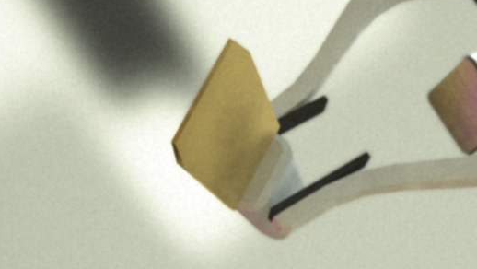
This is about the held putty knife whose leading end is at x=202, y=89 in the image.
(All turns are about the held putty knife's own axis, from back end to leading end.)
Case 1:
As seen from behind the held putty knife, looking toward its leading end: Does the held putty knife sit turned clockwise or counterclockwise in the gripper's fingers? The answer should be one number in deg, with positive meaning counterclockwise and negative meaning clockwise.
-28
